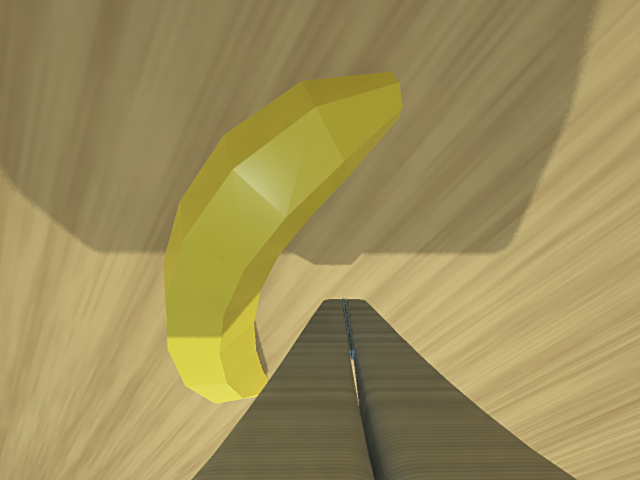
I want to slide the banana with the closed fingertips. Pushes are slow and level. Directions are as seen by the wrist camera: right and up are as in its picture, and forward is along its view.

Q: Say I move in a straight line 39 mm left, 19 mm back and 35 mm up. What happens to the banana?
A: It slides, and turns counterclockwise by about 25° (seen from above).

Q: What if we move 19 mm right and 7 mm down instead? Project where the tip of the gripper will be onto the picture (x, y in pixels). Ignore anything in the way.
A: [397, 321]

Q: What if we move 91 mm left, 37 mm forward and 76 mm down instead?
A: [158, 432]

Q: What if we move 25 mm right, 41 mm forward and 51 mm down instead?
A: [383, 379]
